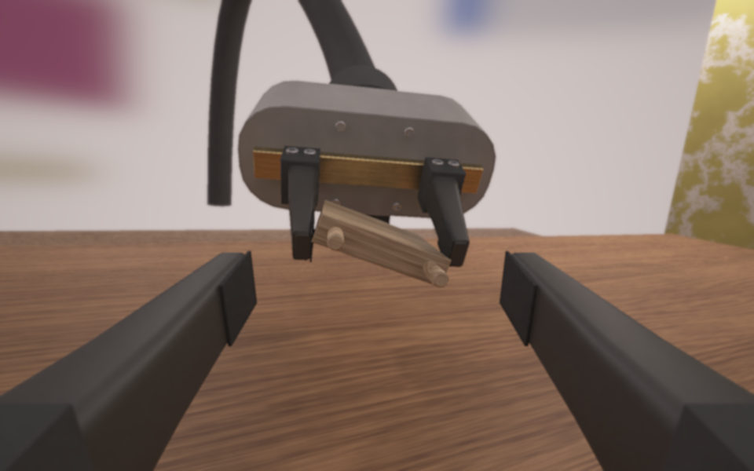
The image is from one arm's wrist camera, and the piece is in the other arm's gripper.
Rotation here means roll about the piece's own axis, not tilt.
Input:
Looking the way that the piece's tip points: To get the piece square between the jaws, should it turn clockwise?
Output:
Yes
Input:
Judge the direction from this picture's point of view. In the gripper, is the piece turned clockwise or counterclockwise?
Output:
Clockwise
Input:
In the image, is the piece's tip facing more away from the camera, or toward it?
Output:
Toward
